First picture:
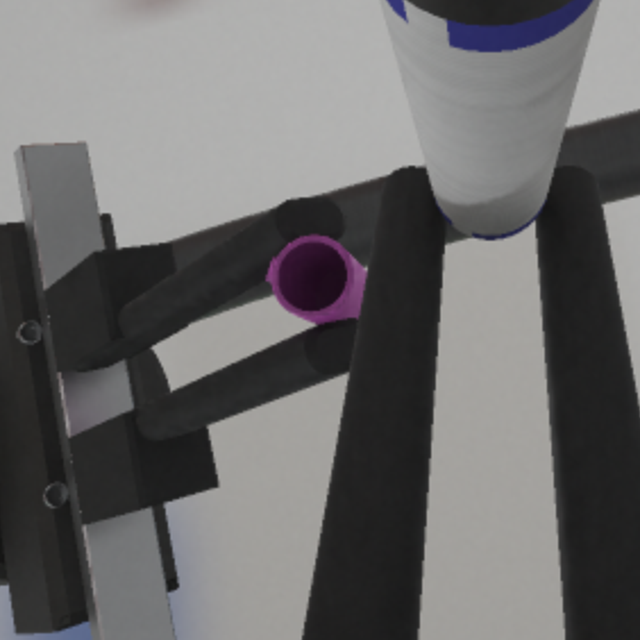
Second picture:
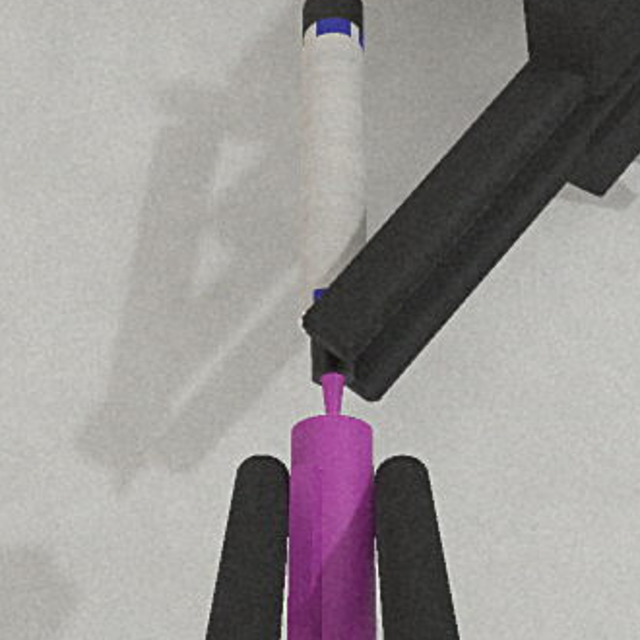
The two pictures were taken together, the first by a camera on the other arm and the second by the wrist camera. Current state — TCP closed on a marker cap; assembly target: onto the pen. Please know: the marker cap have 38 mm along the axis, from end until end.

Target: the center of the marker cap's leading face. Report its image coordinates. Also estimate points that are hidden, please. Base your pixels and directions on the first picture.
[312, 276]

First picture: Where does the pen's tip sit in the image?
[490, 211]

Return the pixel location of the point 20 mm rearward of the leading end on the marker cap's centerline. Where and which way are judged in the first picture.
[333, 290]

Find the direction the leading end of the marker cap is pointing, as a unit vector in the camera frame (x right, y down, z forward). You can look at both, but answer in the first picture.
[-0.01, -0.27, -0.96]

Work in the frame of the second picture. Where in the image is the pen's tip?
[332, 415]

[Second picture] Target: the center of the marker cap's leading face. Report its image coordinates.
[332, 429]

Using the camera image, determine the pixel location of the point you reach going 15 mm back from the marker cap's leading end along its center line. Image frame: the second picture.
[332, 532]

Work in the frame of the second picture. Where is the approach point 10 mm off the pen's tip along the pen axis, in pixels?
[332, 469]

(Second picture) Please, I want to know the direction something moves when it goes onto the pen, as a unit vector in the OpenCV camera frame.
[0.02, -0.92, 0.40]

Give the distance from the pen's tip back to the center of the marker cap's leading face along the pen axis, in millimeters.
13.1

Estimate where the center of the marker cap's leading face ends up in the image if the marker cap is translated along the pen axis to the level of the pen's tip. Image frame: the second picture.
[332, 347]

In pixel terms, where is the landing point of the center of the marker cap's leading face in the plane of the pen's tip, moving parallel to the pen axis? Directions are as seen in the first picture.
[295, 264]

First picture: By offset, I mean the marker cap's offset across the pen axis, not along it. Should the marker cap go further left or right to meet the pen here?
right

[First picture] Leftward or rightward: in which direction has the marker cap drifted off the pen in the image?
Leftward

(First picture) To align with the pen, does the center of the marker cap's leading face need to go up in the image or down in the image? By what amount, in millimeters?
6.7 mm up

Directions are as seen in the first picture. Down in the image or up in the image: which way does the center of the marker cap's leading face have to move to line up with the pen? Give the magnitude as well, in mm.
6.7 mm up
